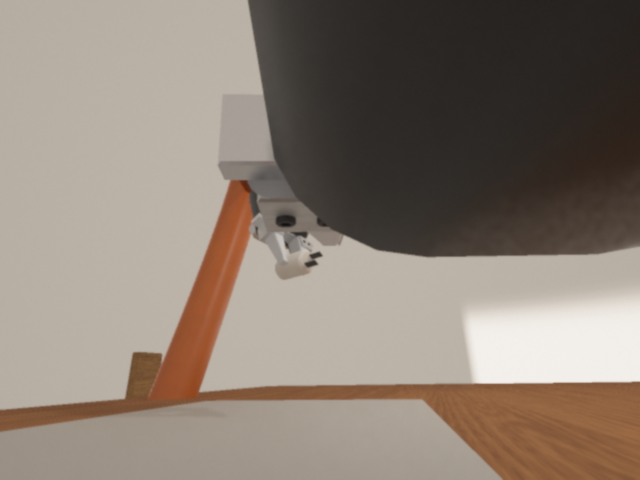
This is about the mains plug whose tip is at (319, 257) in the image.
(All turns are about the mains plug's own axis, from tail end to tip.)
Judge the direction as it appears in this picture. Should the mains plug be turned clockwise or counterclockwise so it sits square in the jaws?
counterclockwise
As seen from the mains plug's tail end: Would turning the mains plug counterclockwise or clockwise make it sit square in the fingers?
clockwise
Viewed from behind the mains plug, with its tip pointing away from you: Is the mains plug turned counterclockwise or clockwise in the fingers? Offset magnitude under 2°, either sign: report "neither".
counterclockwise
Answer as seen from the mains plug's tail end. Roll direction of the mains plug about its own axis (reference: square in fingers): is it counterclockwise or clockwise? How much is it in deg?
counterclockwise, 26°
